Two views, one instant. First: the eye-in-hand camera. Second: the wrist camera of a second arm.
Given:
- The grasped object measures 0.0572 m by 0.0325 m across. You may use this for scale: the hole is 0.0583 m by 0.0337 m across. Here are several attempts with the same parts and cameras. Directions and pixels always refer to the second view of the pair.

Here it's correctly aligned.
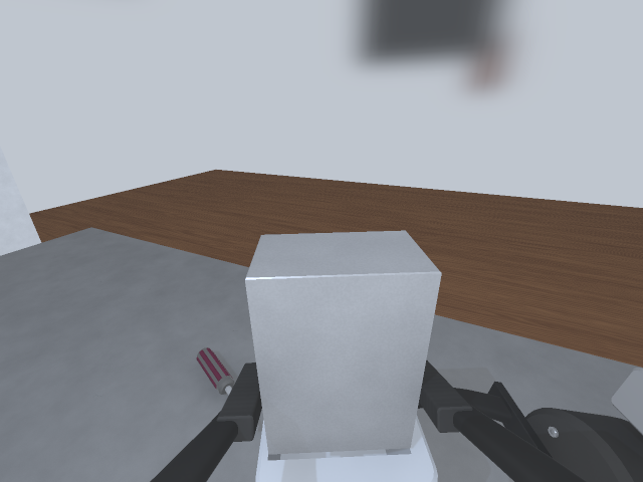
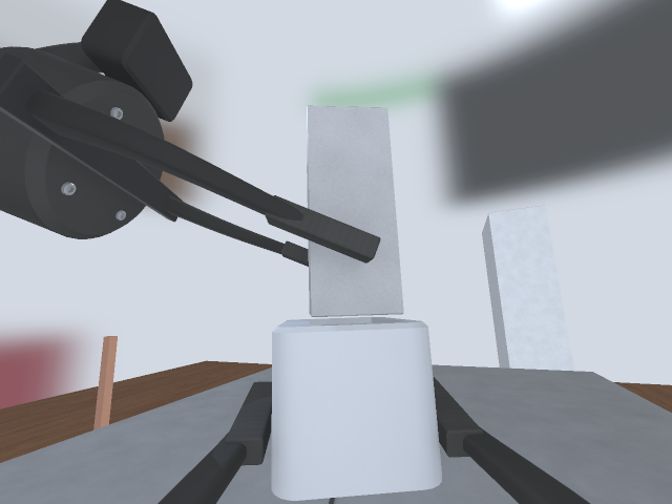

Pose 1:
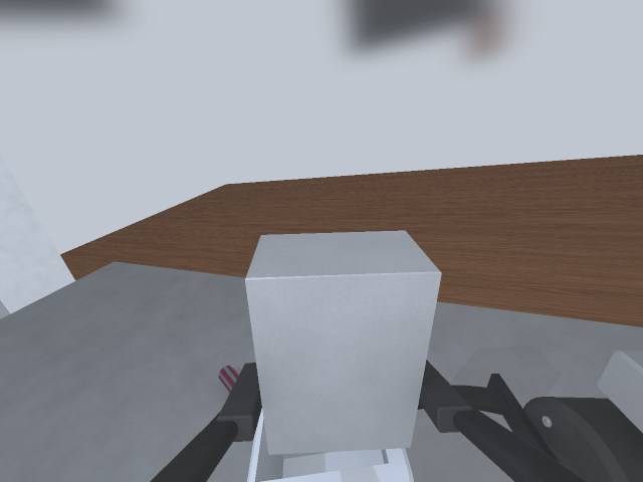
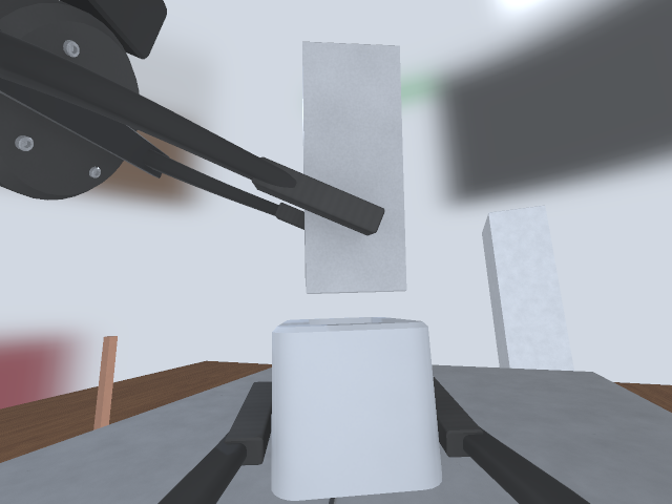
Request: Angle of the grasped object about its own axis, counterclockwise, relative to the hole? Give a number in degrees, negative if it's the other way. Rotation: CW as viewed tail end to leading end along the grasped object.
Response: 0.2

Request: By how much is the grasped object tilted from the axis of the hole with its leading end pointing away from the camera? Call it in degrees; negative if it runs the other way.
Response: 9.3

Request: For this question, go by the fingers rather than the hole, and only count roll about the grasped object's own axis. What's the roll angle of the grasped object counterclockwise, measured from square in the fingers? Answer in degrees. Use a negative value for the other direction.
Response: 0.2

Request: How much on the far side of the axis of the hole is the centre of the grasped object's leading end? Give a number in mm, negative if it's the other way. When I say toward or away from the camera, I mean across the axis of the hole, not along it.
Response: -10.3
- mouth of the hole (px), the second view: (347, 320)
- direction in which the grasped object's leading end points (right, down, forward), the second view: [0.02, 1.00, -0.04]

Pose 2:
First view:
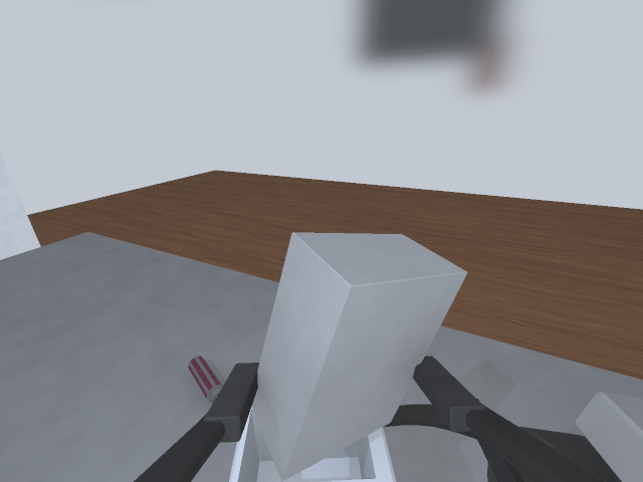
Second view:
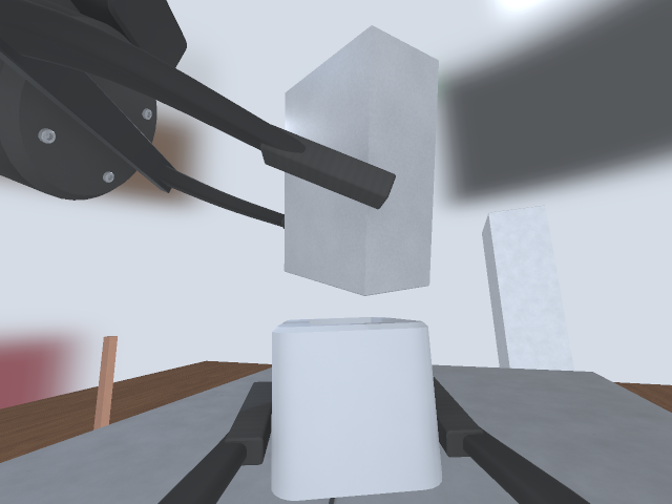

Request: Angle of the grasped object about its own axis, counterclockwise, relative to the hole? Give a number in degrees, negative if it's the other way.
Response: 30.1

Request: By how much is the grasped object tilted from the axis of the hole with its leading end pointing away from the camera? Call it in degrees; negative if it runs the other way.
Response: 15.5

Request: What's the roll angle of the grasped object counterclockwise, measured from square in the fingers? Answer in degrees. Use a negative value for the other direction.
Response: 30.3

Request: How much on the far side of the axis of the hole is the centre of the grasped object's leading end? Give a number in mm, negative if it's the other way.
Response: -7.4
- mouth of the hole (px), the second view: (347, 320)
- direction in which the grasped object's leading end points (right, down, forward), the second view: [-0.02, 1.00, 0.07]
